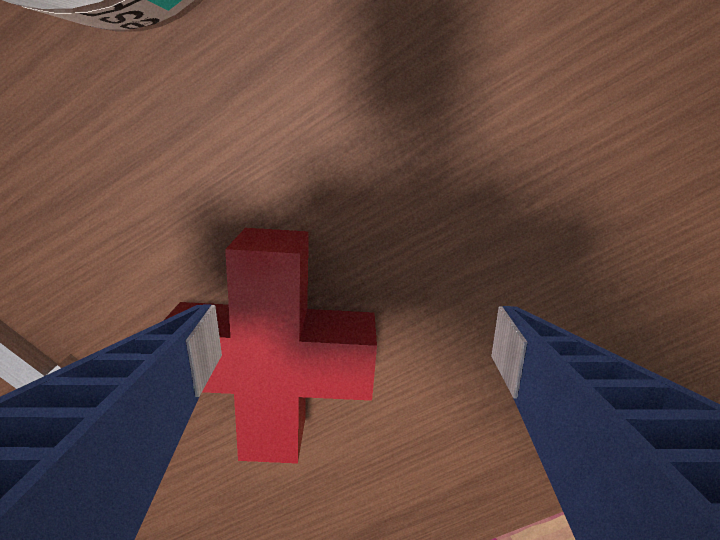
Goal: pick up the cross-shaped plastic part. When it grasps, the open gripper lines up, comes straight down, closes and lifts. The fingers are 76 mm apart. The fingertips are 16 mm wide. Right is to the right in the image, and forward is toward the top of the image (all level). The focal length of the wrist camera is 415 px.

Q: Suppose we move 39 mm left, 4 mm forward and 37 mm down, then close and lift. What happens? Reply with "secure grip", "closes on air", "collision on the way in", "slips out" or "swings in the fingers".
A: secure grip
